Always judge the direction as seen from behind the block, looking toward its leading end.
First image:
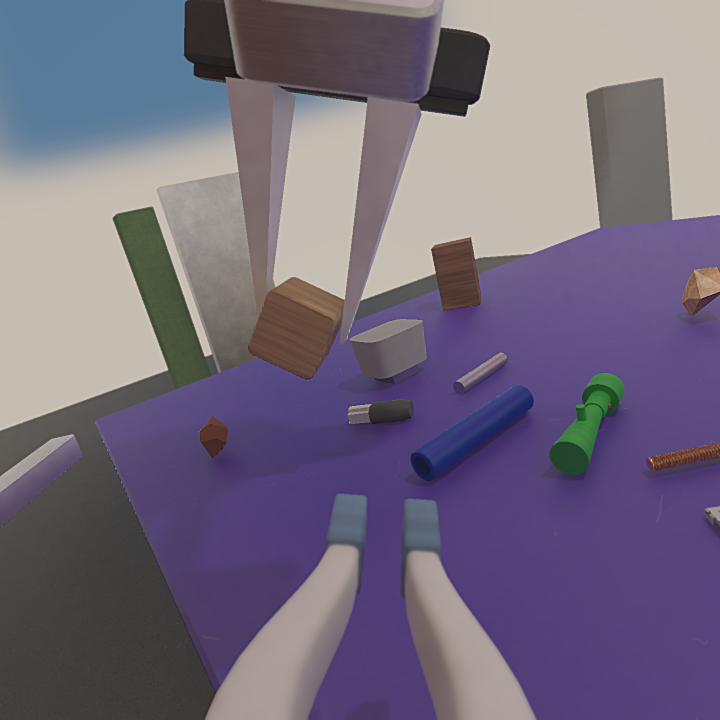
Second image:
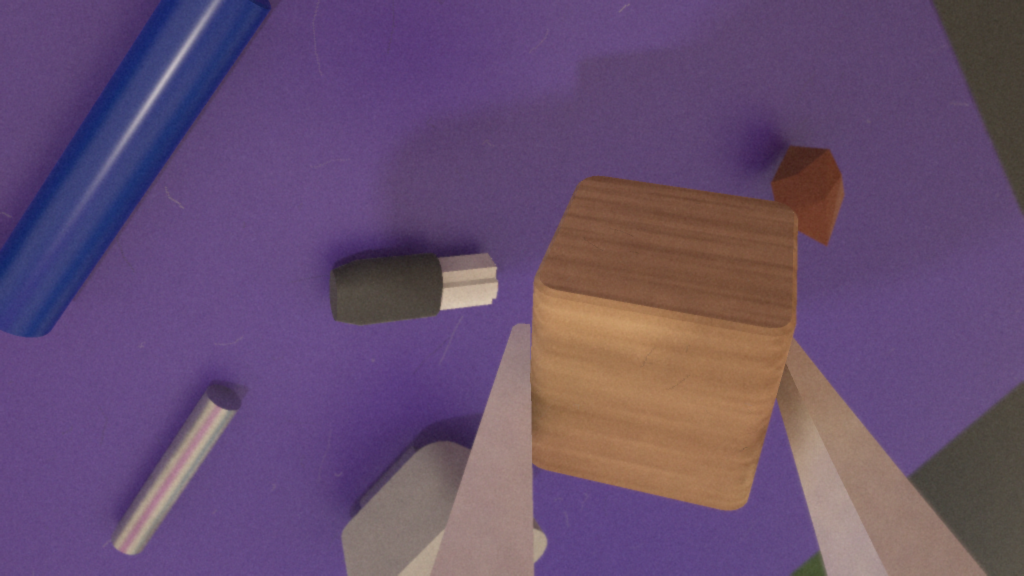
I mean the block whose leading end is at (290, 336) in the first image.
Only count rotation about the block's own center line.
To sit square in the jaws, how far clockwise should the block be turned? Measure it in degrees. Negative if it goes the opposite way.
15
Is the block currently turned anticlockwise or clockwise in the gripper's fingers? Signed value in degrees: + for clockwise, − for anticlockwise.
-15
